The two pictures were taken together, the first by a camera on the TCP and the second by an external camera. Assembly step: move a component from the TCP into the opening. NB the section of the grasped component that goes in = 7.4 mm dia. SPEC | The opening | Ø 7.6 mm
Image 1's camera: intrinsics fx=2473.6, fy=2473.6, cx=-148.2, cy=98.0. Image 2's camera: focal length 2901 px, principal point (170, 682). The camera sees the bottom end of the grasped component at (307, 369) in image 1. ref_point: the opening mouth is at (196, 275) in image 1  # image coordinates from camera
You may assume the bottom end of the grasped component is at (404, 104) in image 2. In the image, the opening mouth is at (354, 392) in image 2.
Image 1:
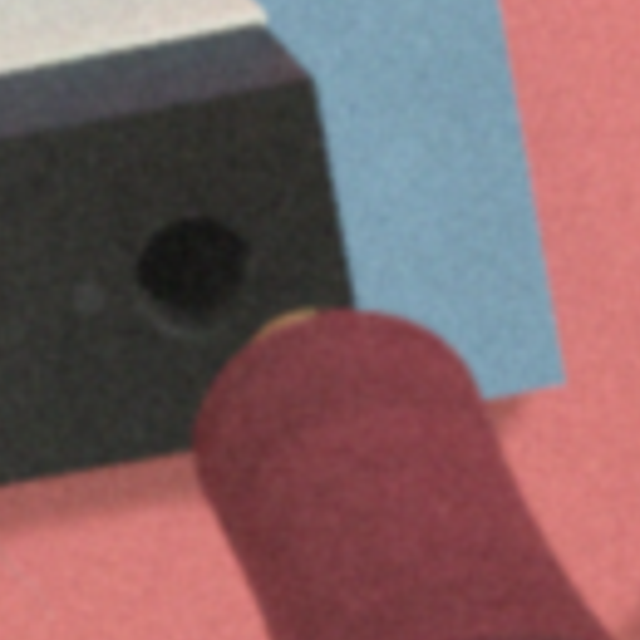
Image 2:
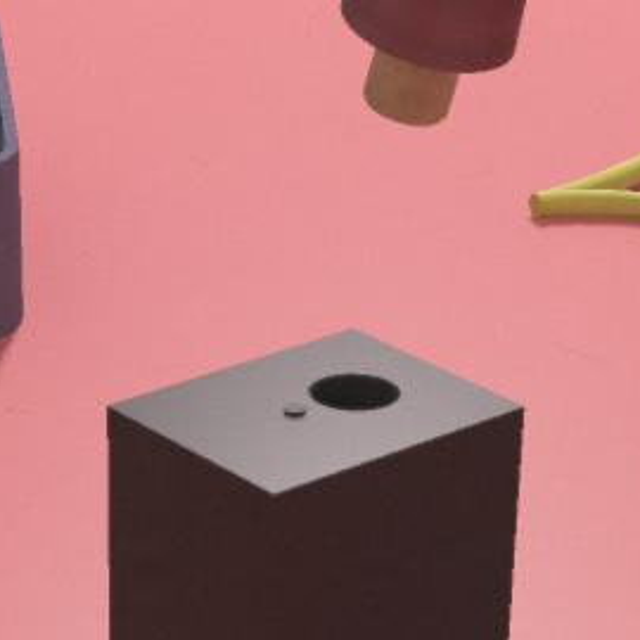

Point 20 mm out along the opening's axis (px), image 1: (223, 349)
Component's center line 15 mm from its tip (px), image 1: (376, 522)
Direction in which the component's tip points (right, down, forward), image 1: [-0.05, -0.38, 0.92]
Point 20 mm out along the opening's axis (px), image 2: (362, 172)
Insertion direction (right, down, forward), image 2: [0.00, 0.87, 0.49]
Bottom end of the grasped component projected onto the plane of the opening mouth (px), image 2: (392, 383)
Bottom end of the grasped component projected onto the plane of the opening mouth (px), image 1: (259, 272)
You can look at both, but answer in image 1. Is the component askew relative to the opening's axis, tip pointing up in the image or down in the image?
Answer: Up
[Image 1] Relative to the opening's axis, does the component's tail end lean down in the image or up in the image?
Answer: Down
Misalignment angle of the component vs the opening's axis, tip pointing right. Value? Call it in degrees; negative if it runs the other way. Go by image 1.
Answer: -6
